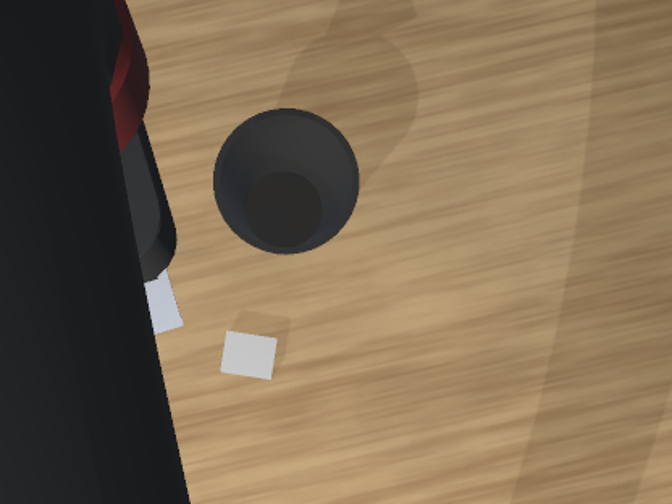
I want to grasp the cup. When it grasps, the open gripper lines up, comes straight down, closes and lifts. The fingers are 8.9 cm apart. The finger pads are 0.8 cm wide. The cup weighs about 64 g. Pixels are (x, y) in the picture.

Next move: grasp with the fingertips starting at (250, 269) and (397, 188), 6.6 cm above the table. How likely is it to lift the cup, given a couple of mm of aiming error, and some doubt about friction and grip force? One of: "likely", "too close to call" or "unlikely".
too close to call
